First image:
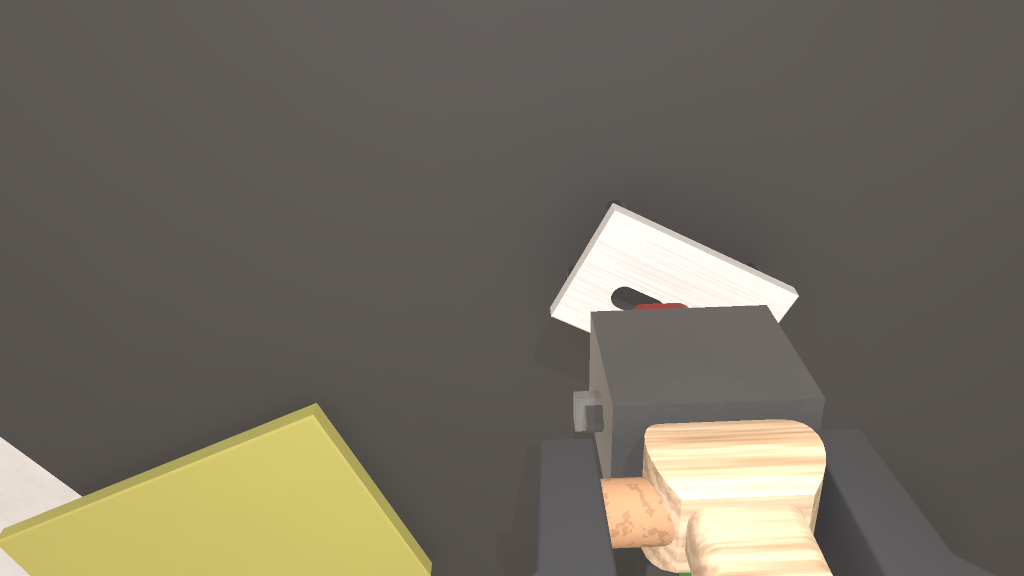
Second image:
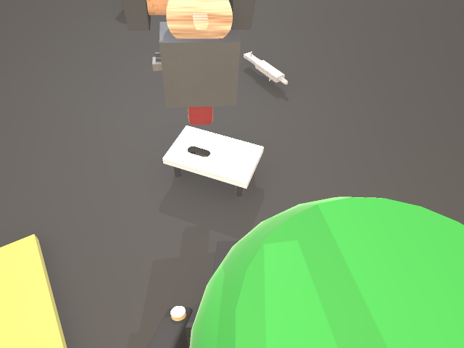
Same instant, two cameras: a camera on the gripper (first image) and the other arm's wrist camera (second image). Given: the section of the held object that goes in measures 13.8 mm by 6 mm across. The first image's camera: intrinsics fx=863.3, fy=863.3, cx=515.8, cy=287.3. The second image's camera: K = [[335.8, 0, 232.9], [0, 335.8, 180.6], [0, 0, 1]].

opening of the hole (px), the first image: [637, 303]
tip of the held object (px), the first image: [659, 314]
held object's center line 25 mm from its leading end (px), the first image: [683, 375]
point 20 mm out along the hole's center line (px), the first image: [650, 349]
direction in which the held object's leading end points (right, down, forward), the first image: [-0.04, -0.45, 0.89]
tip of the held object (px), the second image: [200, 121]
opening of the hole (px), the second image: [198, 151]
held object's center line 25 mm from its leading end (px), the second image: [200, 81]
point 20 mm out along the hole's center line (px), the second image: [197, 124]
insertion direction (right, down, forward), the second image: [-0.04, 0.65, 0.76]
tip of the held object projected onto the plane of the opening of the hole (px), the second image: [201, 143]
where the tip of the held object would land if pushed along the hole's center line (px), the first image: [648, 279]
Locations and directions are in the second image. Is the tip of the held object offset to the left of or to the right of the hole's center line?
right
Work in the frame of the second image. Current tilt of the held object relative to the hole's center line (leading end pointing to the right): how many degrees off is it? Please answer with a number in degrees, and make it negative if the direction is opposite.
-1
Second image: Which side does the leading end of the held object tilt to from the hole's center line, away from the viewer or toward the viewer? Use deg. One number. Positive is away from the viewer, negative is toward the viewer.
-3
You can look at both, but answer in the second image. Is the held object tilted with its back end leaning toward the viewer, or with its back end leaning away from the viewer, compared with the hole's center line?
away
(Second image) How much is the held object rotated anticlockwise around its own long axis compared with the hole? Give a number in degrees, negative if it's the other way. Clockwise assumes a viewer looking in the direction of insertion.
+28
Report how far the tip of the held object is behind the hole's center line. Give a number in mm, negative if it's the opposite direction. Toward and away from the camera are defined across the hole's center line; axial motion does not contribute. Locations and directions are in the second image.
+7
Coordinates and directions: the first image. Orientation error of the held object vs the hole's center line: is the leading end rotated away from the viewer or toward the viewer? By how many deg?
2° away
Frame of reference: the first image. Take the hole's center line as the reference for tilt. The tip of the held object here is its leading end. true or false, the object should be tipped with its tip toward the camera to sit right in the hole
true
